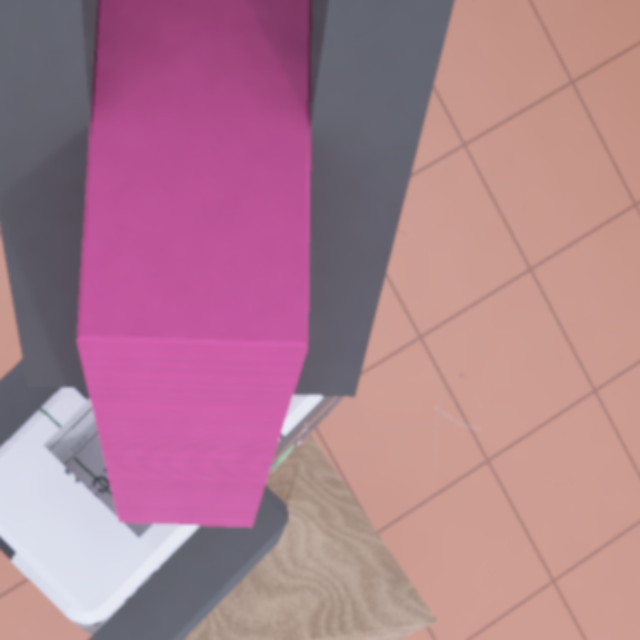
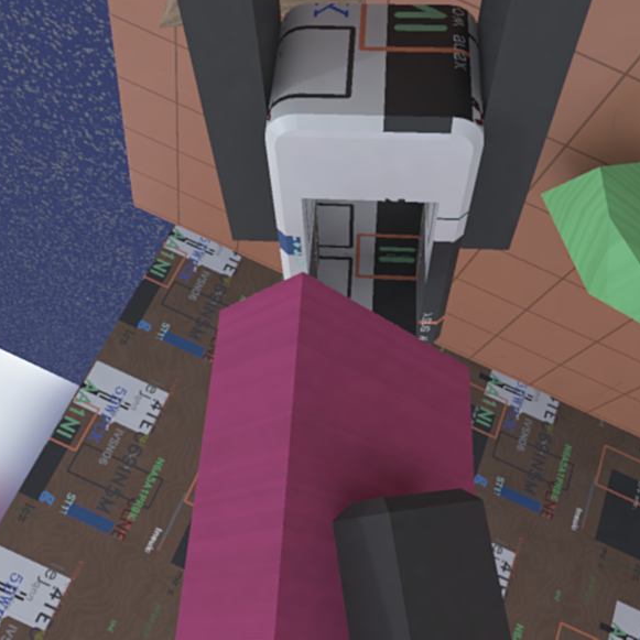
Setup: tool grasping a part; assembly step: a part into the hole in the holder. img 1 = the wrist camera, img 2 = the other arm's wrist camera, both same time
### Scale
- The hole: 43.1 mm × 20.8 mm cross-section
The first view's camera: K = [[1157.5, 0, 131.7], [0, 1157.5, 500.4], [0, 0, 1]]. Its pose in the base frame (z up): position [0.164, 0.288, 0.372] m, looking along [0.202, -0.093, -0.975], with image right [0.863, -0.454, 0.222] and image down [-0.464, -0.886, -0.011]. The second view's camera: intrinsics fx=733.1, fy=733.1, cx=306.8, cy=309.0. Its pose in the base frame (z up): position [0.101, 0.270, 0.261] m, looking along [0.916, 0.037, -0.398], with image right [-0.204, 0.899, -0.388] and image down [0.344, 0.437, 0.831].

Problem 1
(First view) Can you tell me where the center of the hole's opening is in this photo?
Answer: [189, 392]
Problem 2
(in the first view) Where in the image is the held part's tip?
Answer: [190, 385]
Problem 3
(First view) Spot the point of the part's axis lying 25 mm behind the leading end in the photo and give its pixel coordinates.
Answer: [192, 318]
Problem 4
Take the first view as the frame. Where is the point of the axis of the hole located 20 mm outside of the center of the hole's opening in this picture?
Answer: [188, 350]
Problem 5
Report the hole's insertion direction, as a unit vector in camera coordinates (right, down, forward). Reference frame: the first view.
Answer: [0.05, 0.19, 0.98]
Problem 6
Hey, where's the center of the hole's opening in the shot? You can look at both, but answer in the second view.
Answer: [366, 278]
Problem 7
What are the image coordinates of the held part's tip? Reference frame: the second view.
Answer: [351, 338]
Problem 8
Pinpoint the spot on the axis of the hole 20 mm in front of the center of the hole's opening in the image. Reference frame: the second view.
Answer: [362, 381]
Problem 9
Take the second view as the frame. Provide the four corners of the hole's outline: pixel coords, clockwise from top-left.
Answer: [301, 198], [439, 202], [416, 339], [312, 334]
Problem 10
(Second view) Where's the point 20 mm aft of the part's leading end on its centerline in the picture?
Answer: [346, 456]
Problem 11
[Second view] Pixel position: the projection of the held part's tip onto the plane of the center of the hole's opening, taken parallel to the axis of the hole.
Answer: [354, 271]
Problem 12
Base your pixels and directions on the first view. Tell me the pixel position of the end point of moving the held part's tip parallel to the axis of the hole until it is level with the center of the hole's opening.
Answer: [190, 410]
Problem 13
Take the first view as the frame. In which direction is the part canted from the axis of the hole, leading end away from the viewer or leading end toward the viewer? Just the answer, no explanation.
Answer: toward
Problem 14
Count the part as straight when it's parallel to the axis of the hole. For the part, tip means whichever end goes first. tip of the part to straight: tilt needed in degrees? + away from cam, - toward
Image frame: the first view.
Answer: +2°
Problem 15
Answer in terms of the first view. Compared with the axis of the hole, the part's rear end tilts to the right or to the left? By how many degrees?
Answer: 1 degree right
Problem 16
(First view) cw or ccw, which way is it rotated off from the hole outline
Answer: ccw
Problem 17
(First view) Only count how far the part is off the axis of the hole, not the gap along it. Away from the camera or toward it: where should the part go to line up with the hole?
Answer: Away from it
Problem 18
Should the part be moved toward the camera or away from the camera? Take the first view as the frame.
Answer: away from the camera
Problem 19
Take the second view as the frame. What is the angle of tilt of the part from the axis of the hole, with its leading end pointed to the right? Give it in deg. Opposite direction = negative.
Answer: -1
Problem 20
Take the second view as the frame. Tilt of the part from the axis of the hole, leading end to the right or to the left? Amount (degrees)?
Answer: 1 degree left
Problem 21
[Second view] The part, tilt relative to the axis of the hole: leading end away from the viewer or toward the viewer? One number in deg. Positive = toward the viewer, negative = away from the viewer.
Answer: 2
